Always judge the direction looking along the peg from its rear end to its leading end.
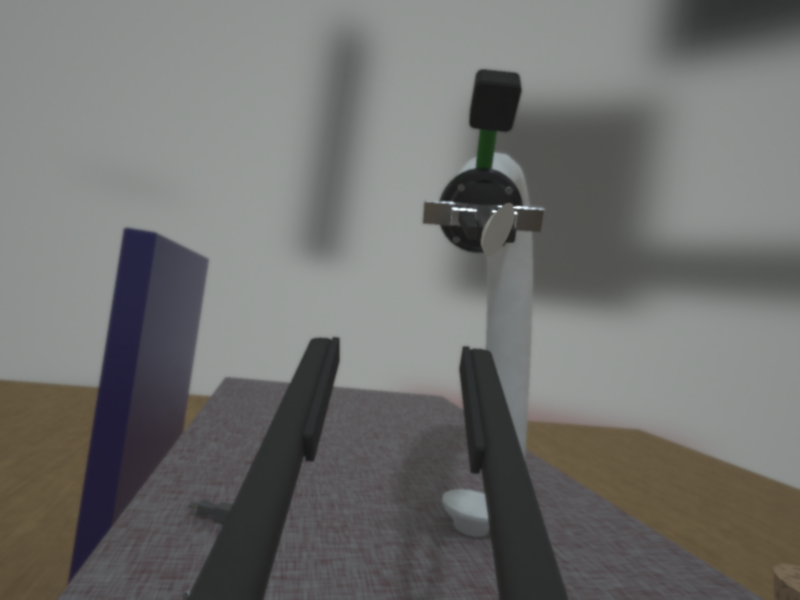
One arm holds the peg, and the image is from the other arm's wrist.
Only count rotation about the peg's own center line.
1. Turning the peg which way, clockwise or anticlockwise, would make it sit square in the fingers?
clockwise
